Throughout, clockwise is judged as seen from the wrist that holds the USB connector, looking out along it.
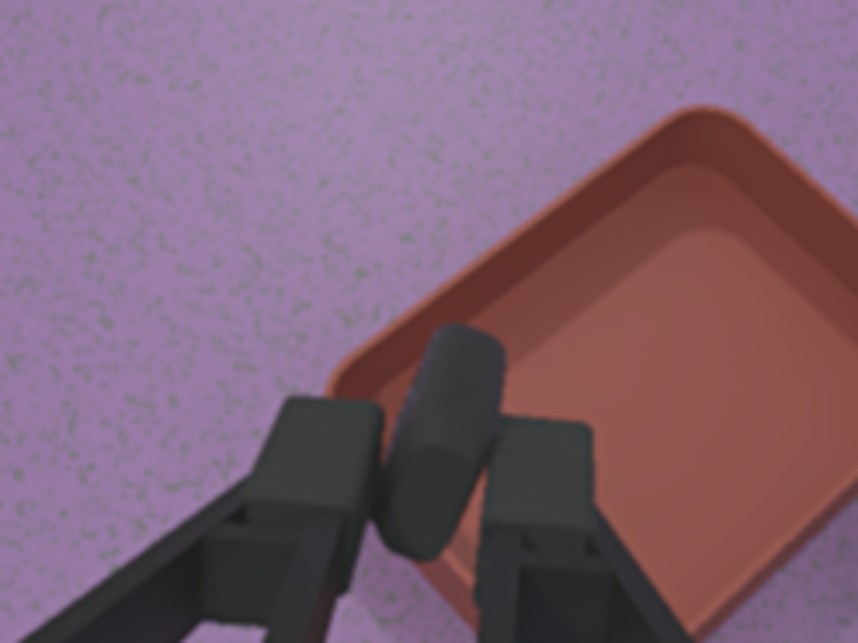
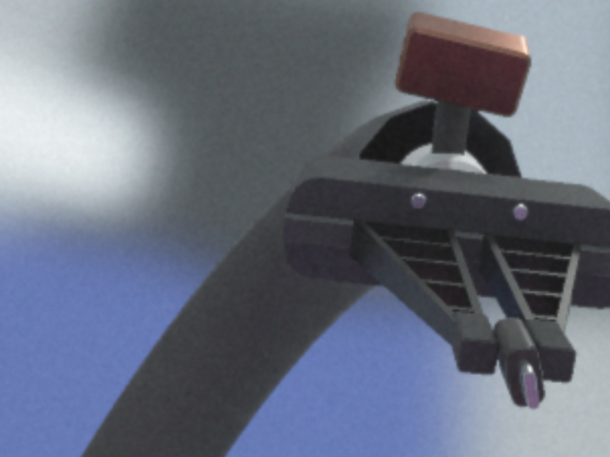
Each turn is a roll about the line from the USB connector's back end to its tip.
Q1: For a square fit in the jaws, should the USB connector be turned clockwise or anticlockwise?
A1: Anticlockwise

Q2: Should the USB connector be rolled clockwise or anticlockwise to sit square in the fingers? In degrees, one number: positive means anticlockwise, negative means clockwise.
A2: 17

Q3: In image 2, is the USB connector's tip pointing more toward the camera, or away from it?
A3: Toward
